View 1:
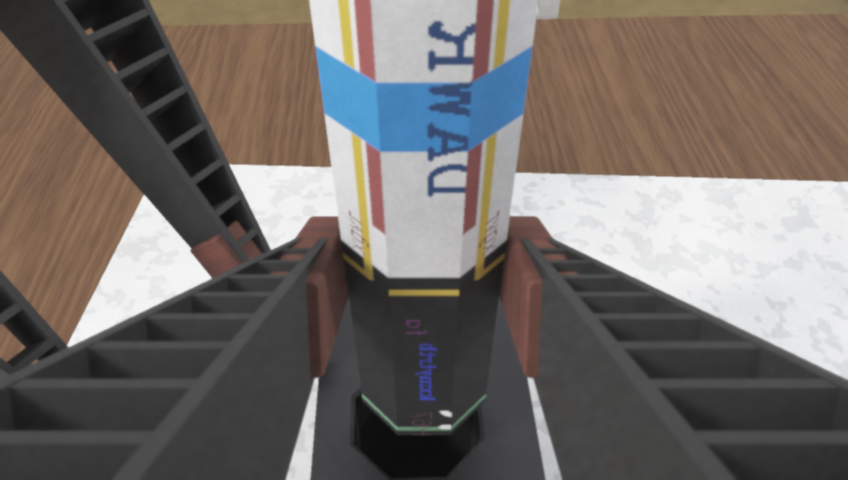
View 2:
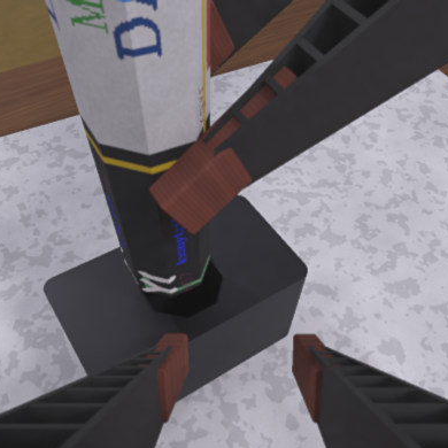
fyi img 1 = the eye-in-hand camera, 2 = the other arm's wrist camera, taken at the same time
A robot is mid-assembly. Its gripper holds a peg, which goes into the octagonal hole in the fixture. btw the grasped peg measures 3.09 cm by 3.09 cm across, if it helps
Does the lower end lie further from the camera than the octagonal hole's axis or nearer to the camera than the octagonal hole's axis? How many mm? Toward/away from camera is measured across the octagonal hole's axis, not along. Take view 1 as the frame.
further, 3.6 mm
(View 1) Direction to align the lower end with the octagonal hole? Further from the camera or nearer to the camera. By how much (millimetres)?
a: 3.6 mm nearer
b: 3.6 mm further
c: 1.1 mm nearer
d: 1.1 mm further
a
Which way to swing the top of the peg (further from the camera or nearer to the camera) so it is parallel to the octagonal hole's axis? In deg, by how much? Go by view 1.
further, 3 degrees
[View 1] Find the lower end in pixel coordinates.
(423, 379)
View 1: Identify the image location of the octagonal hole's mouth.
(416, 416)
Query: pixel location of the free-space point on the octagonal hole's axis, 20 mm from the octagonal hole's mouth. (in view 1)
(416, 374)
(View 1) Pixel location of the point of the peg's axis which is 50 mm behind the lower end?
(423, 251)
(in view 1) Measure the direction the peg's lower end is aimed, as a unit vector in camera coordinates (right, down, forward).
[0.00, 0.68, 0.74]
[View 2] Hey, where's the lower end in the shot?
(168, 263)
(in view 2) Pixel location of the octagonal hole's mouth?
(182, 281)
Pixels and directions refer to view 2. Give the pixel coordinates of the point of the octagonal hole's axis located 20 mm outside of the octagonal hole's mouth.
(176, 250)
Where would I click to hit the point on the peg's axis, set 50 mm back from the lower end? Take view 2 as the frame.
(151, 149)
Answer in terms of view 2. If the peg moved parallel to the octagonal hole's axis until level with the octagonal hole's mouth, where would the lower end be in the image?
(172, 281)
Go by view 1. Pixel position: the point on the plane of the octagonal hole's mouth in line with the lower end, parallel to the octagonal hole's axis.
(423, 404)
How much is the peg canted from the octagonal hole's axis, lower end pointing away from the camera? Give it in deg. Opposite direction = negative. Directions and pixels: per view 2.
-1
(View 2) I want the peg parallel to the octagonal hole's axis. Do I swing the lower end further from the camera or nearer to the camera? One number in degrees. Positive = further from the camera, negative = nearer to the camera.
1
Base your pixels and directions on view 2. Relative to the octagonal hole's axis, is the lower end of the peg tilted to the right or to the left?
left
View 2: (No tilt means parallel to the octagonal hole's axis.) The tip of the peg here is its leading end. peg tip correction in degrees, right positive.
3
